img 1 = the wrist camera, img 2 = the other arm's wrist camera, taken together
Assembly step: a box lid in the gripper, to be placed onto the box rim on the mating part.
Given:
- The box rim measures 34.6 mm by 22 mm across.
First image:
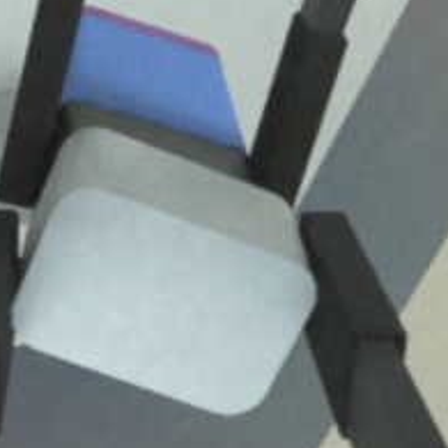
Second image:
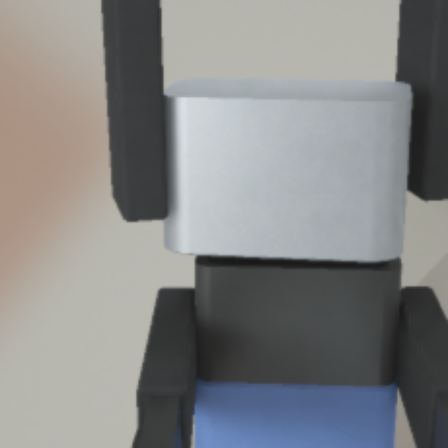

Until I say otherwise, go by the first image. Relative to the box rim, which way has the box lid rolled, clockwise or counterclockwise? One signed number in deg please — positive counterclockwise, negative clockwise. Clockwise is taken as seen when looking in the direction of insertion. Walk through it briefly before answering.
Across its leading end, its midline runs from (43, 190) to (268, 275)
Matched to the box rim, that would run from (40, 197) to (272, 268)
So it's rolled about 4° clockwise
Final answer: -4
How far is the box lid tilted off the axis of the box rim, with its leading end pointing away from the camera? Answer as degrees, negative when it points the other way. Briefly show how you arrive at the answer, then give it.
Leading end at (157, 233)
20 mm back along its center line: (161, 290)
If it were straight, that would be at (162, 289)
The difference has a component of 1.7 px away from the camera
At about 6.14 px/mm, that's 1.7 / 6.14 = 0.3 mm
Its tail end leans asin(0.3 / 20) = 1° that way, so its leading end points toward the camera
Final answer: -1
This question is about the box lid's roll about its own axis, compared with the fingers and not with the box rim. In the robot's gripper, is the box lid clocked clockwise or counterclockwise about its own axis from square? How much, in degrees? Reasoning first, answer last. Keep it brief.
Across its leading end, its midline runs from (43, 190) to (268, 275)
Square in the fingers, that would run from (35, 232) to (280, 235)
So it's rolled about 22° clockwise
Final answer: 22° clockwise
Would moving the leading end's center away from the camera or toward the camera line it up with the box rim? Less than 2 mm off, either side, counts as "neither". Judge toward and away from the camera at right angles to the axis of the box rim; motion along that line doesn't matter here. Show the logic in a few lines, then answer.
The first image: leading end at (157, 233), box rim at (143, 229)
The second image: leading end at (286, 237), box rim at (298, 249)
Let g be the gap along the axis, d the offset away from the first image's camera, and s the offset to the right in the first image
s ≈ 2.3 mm
In the first image it looks 0.8 mm out along the axis: 0.4 g + 0.92 d - 0.01 s = 0.8
In the second image it looks 2.1 mm out along the axis: 0.96 g + 0.27 d - 0.11 s = 2.1
Solving: g = 2.5 mm, d = -0.2 mm
Final answer: neither
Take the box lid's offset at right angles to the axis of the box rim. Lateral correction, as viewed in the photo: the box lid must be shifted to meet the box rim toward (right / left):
Left
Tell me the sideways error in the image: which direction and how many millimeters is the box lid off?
Right, 2.3 mm
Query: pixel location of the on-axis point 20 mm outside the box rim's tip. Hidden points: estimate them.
(146, 283)
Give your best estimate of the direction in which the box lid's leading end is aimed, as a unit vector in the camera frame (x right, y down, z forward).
[0.02, -0.43, 0.90]
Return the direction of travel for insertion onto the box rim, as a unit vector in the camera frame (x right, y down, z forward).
[0.01, -0.42, 0.91]
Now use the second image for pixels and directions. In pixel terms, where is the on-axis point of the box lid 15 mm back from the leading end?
(288, 149)
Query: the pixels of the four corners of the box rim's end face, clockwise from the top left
(206, 230), (394, 233), (403, 270), (192, 266)
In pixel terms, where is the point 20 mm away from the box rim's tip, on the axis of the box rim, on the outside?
(301, 133)
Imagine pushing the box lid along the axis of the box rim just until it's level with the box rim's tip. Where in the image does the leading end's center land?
(286, 250)
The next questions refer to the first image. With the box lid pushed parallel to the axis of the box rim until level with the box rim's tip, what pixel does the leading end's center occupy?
(157, 227)
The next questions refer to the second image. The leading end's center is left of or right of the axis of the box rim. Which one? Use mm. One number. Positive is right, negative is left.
-2.1
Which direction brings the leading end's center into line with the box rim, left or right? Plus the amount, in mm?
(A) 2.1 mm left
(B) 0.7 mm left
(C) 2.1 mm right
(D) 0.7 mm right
C
